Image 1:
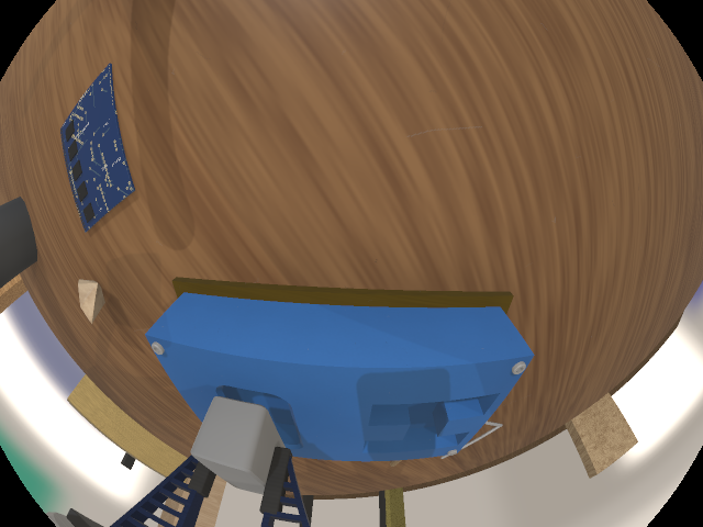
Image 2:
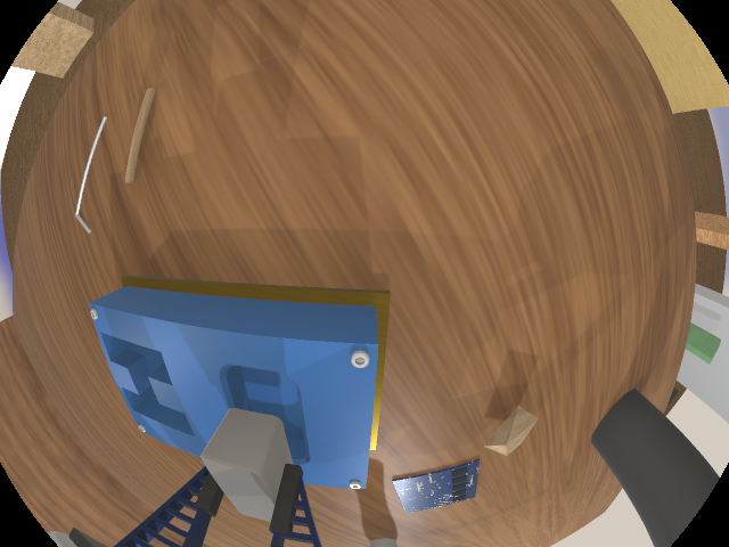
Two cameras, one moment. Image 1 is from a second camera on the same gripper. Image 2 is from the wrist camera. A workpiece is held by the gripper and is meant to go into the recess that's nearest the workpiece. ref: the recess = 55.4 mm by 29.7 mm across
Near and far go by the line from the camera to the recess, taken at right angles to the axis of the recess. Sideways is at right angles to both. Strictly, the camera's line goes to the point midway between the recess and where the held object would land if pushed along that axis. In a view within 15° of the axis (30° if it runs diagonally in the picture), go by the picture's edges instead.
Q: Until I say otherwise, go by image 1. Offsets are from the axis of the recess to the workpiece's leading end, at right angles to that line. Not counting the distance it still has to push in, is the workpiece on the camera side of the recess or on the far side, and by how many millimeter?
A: On the camera side, 8.7 mm.

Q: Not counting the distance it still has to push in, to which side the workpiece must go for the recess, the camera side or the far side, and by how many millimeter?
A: To the far side, 8.7 mm.

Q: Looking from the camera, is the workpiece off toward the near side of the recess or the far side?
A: Near side

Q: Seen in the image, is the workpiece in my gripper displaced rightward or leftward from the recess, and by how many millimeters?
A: Leftward, 3.2 mm

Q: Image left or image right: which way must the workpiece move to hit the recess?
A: Image right
